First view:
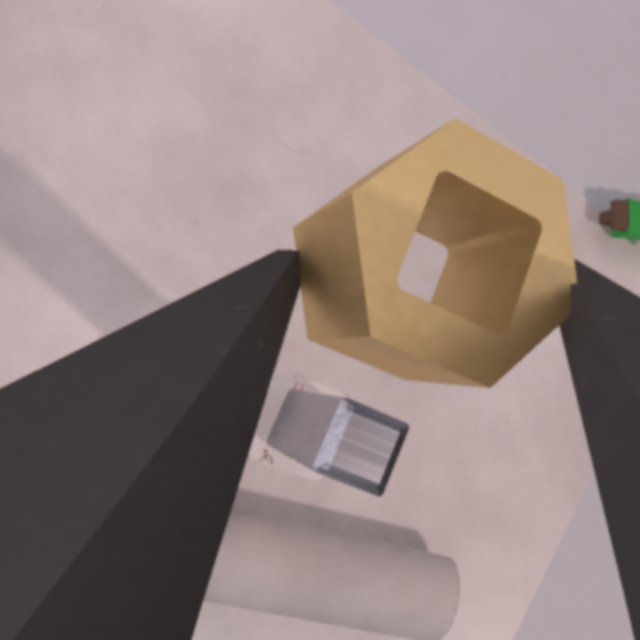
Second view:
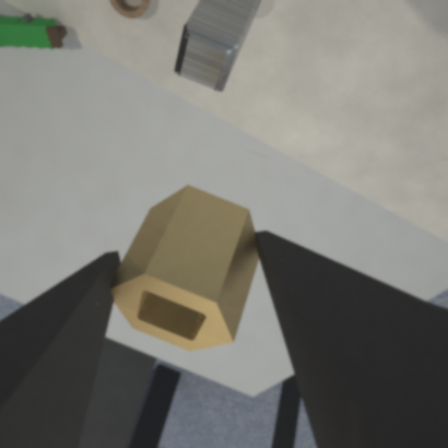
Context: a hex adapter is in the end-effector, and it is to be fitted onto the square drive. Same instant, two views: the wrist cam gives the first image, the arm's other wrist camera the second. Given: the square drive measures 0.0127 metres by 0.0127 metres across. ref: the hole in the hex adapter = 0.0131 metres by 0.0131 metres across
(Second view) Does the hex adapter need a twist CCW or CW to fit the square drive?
It needs a 2° twist CW.
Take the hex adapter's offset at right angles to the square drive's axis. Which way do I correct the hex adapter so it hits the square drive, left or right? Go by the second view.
left
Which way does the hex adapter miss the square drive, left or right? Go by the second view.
right
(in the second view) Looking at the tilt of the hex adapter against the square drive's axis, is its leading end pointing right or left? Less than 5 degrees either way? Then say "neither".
neither
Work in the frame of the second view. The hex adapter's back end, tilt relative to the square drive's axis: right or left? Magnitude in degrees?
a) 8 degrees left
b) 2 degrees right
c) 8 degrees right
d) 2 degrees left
d
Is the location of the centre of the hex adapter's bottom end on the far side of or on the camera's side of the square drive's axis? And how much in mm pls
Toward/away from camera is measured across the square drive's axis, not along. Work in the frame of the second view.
20.4 mm to the far side
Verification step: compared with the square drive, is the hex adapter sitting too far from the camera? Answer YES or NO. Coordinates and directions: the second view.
YES
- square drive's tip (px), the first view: (365, 448)
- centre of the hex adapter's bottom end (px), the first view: (390, 273)
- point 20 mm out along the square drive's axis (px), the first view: (406, 462)
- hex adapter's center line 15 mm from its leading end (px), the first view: (436, 262)
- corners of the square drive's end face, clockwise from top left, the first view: (349, 405), (406, 429), (382, 491), (323, 467)
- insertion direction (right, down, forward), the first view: [-0.38, 0.08, 0.92]
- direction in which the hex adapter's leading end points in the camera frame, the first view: [-0.41, 0.06, 0.91]
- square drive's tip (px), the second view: (202, 64)
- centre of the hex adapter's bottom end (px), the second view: (206, 229)
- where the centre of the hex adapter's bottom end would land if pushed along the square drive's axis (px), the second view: (232, 154)
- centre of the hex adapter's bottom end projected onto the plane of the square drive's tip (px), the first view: (338, 291)
